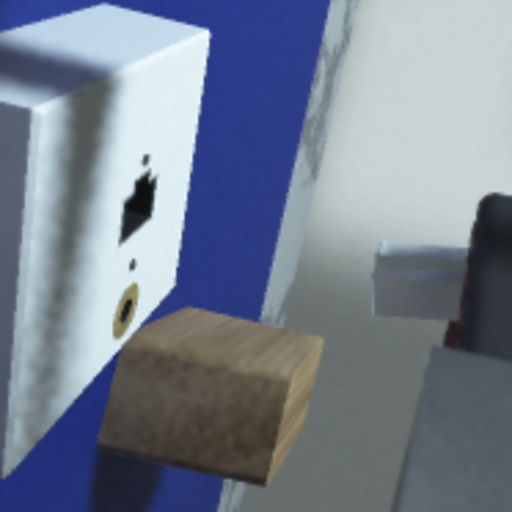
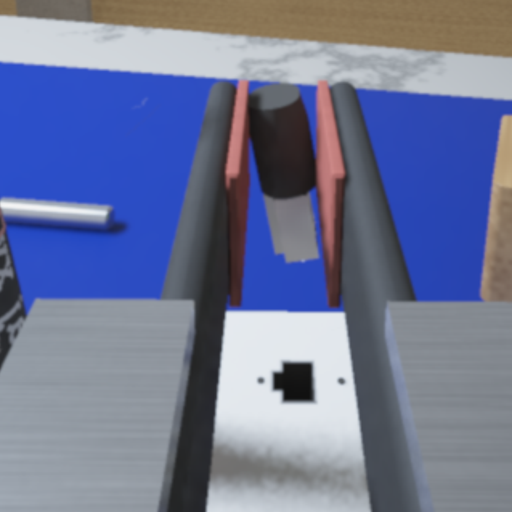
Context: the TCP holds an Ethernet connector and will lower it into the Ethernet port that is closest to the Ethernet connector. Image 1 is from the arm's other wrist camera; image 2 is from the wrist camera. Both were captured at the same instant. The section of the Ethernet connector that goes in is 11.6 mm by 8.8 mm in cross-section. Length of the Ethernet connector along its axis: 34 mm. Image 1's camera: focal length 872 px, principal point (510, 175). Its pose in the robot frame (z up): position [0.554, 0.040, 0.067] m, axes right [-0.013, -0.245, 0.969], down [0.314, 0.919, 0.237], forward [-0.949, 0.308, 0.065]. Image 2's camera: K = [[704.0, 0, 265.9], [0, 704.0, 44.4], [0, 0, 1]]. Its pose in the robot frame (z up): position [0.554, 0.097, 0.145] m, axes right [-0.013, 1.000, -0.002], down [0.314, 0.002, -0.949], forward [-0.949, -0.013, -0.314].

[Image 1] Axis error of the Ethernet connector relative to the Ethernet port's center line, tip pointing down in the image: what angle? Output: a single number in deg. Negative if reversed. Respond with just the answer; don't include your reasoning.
9

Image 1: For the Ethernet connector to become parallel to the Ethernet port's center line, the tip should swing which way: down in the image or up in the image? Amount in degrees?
up, 9°

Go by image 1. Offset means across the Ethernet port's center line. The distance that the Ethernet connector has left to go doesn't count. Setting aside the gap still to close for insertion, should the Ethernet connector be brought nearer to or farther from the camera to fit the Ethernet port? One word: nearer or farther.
farther

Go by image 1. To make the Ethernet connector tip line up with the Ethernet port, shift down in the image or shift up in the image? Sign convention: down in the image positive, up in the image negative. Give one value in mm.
-2.1

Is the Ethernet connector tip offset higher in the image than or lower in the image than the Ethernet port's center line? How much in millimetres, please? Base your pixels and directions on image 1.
lower, 2.1 mm
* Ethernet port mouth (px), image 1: (138, 209)
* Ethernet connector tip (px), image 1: (377, 279)
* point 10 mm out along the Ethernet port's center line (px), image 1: (200, 224)
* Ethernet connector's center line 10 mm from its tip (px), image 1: (440, 284)
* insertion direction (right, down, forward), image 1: [-0.97, -0.24, -0.06]
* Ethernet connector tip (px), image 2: (301, 244)
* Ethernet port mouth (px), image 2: (298, 381)
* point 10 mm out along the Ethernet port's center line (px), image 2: (298, 346)
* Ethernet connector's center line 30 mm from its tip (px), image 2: (276, 114)
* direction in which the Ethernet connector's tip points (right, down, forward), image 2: [0.18, 0.93, 0.32]
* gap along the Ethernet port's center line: 40.0 mm
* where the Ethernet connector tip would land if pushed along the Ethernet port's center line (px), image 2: (299, 396)
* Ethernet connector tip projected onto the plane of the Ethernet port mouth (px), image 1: (126, 220)

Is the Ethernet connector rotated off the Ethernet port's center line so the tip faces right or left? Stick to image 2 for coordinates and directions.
right

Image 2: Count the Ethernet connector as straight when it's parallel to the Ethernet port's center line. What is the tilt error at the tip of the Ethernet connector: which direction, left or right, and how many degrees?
Right, 10°
